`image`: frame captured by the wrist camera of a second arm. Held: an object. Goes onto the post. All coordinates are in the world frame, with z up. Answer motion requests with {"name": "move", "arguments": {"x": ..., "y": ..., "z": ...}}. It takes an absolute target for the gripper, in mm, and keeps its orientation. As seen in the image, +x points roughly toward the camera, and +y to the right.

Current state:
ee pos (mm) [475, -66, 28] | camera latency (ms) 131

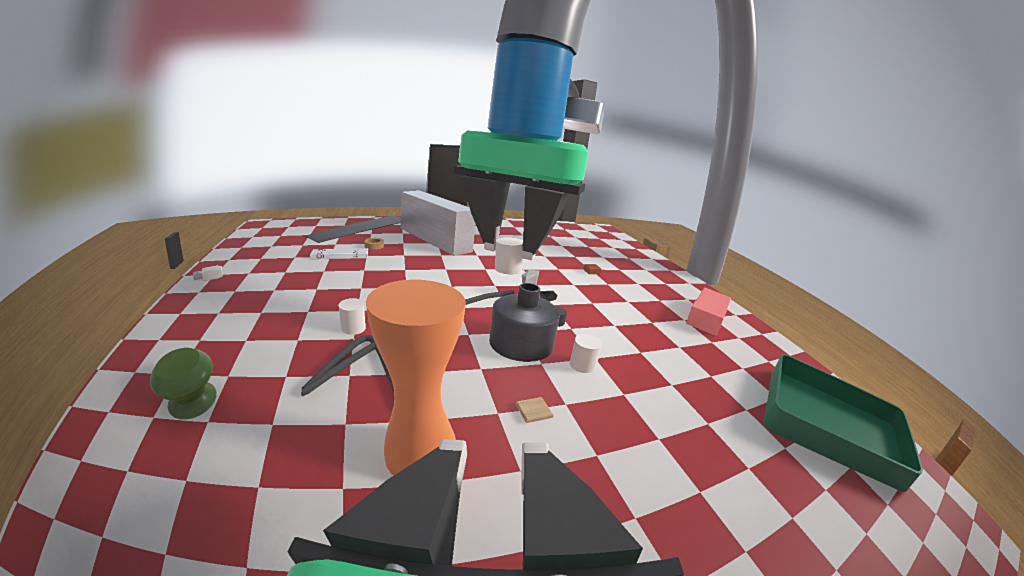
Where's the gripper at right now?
[475, -66, 28]
